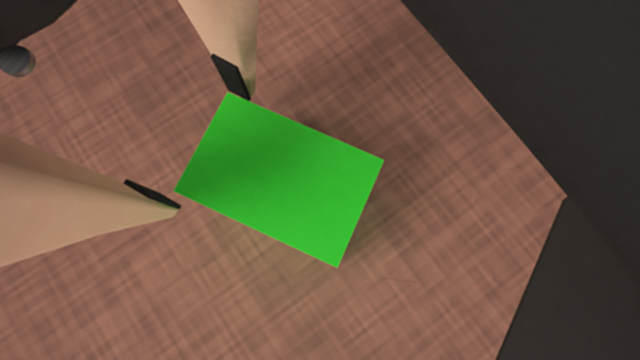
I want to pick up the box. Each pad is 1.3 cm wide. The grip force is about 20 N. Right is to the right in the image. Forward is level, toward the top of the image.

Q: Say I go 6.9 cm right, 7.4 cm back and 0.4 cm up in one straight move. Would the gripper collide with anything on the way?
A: Yes
